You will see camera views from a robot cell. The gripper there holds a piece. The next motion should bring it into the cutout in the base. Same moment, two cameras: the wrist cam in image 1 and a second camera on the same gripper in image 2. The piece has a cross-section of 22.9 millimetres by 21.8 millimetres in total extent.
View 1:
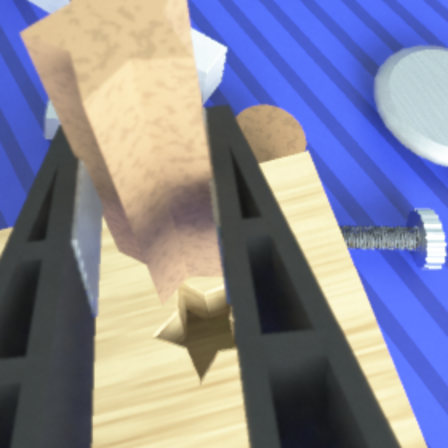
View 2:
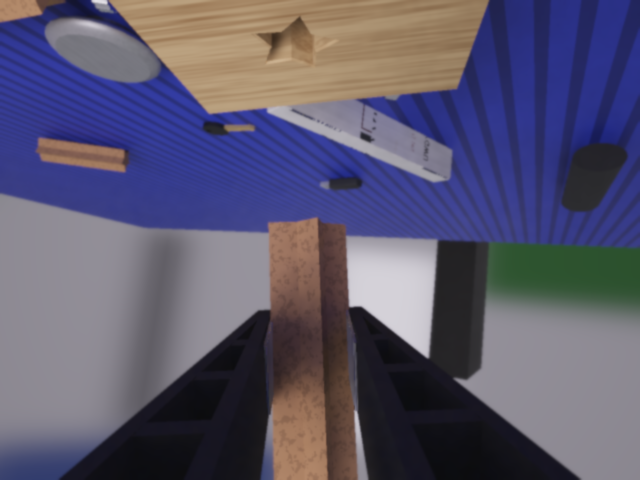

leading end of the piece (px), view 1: (175, 245)
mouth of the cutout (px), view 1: (203, 323)
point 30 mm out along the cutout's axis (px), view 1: (193, 287)
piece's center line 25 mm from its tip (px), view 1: (161, 196)
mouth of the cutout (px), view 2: (294, 45)
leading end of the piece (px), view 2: (304, 225)
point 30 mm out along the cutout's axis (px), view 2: (297, 136)
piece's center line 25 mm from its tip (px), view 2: (307, 312)
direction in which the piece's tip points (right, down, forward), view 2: [-0.04, -0.99, 0.15]
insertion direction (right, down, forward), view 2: [-0.04, -0.99, 0.15]
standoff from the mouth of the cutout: 57.4 mm
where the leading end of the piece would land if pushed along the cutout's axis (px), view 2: (298, 45)
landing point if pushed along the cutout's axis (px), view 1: (198, 324)
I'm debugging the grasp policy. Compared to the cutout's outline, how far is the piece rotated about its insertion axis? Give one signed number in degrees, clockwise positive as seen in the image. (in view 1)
8°
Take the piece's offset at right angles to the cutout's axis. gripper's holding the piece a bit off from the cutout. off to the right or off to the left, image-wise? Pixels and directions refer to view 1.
to the left
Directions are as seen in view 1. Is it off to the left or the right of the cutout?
left
